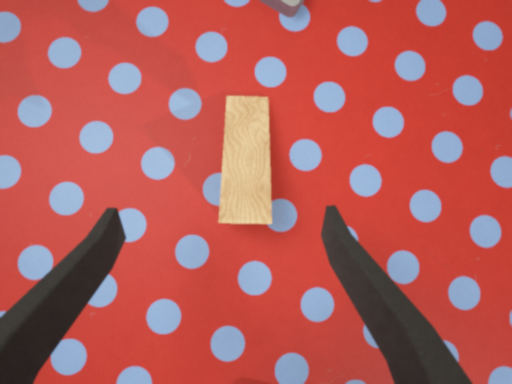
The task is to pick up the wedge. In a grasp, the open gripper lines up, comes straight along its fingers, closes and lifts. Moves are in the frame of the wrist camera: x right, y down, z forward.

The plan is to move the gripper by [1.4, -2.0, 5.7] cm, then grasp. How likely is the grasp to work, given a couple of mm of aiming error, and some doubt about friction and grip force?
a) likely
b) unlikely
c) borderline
a

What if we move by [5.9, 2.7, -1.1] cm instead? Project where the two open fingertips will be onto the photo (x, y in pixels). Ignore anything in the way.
[239, 284] and [451, 280]

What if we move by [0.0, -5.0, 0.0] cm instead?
[122, 123] and [323, 123]

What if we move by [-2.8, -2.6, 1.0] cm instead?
[77, 172] and [268, 171]

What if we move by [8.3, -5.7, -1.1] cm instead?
[290, 103] and [501, 103]
